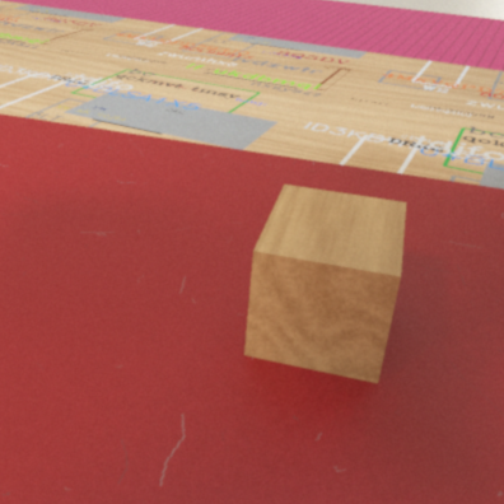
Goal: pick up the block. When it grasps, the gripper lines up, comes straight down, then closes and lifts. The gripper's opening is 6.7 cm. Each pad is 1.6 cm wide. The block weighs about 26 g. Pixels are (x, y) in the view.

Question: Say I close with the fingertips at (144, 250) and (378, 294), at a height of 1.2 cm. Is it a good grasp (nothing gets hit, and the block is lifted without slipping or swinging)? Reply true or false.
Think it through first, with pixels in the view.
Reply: Way in: a finger hits the block at (404, 222).
Answer: false
